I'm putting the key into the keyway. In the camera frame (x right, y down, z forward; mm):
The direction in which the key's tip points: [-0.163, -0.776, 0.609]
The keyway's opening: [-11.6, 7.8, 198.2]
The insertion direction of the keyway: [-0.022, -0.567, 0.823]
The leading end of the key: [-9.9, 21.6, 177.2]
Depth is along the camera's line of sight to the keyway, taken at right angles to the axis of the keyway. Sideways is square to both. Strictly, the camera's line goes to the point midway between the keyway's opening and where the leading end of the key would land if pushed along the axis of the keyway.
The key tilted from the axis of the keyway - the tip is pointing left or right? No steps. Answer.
left
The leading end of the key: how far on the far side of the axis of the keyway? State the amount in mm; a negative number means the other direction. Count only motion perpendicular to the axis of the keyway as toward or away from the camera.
-0.6
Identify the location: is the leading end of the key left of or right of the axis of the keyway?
right
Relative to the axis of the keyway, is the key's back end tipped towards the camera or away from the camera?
away
